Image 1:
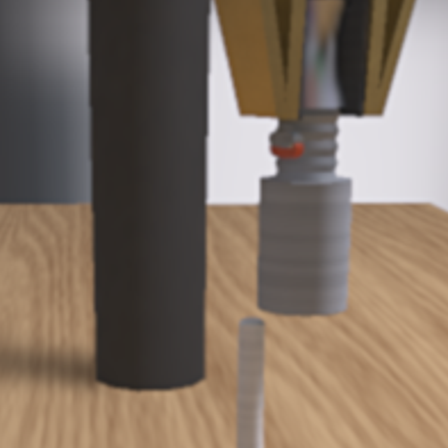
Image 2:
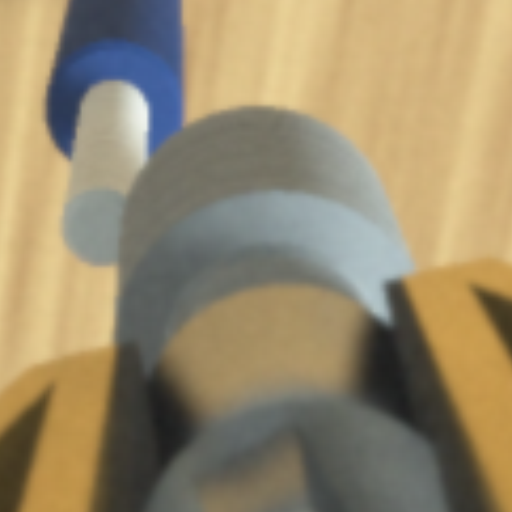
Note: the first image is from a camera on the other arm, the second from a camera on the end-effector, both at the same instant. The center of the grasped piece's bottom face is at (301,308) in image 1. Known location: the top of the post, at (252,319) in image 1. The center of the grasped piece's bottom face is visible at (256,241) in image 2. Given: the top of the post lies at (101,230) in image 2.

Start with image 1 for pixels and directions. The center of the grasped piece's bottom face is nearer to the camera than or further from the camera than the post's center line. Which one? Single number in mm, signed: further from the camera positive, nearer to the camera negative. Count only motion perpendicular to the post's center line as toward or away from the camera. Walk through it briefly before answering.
Image 1: leading end at (301,308), post at (252,319)
Image 2: leading end at (256,241), post at (101,230)
Let g be the gap along the axis, d the offset away from image 1's camera, and s the offset to the right in image 1
s ≈ 9.1 mm
In image 1 it looks 2.3 mm out along the axis: 0.97 g + 0.23 d = 2.3
In image 2 it looks -0.4 mm out along the axis: 0.26 g - 0.94 d + 0.2 s = -0.4
Solving: g = 1.7 mm, d = 2.8 mm
Final answer: 2.8
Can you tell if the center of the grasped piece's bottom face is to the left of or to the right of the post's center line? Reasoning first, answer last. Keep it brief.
Leading end at (301,308), post at (252,319)
Gap along the axis ≈ 1.8 mm
Pushed straight on, it lands at (301,317)
Its miss has a component of 49.0 px to the right
Scale that way ≈ 5.39 px/mm
Offset = 49.0 / 5.39 = 9.1 mm
Final answer: Right
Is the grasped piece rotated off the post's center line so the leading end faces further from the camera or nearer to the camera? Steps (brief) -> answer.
If it were straight, the grasped piece would be seen about 77° from end-on
It's seen about 79° from end-on
Its rear end leans 79 - 77 = 2° further from the camera, so its leading end points nearer to the camera
Final answer: Nearer
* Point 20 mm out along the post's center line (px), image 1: (254,210)
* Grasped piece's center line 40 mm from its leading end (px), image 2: (290,452)
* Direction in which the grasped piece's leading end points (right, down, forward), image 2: [-0.05, -0.34, 0.94]
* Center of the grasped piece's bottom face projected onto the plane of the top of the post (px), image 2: (256,233)
